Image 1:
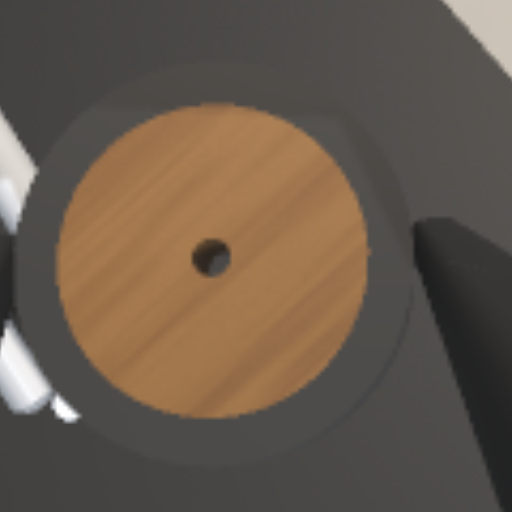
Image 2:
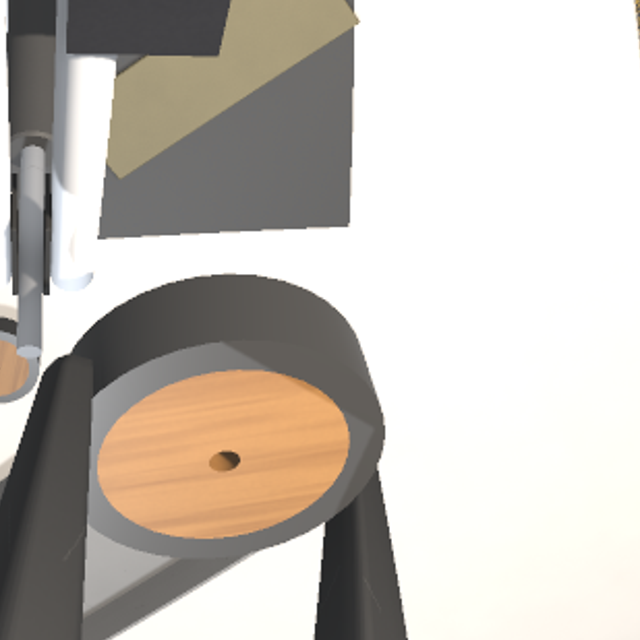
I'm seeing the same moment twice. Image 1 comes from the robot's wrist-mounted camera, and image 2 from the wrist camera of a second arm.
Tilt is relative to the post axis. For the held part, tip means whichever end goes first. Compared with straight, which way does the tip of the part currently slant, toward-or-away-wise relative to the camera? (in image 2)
Away from the camera
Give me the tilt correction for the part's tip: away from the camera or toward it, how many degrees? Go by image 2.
Toward the camera, 18°
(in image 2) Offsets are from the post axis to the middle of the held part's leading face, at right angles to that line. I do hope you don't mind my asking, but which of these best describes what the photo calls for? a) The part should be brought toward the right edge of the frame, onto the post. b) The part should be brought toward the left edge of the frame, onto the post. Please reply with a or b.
b
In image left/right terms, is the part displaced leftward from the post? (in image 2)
No
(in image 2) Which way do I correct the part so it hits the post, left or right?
left
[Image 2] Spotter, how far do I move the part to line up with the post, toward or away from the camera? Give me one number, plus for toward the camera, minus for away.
-3.6 mm
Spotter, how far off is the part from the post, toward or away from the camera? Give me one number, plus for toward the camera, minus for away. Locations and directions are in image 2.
+3.6 mm
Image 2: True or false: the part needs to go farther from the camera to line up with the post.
True
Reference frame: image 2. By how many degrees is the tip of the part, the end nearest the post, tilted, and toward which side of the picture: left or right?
3° to the left
